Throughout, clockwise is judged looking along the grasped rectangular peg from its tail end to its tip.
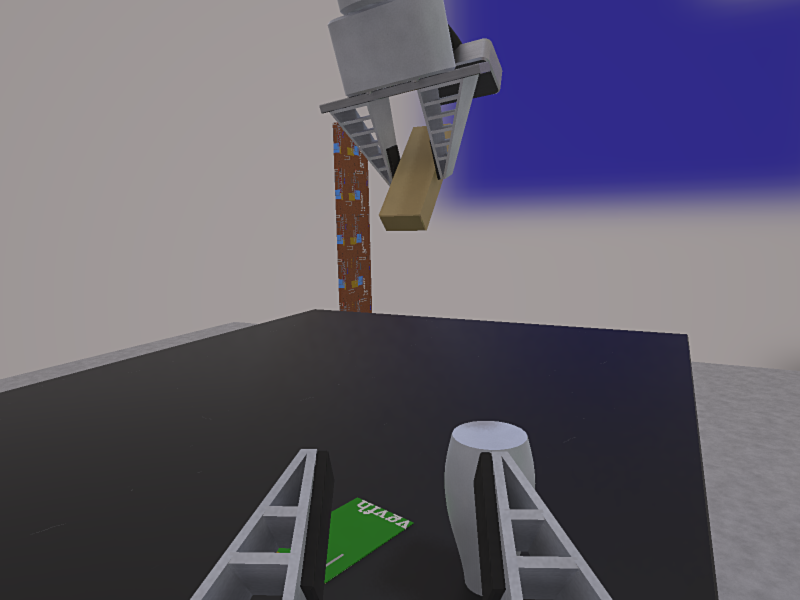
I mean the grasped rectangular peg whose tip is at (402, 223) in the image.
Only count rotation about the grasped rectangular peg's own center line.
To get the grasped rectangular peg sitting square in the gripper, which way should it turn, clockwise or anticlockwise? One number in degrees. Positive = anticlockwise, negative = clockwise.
-5.8
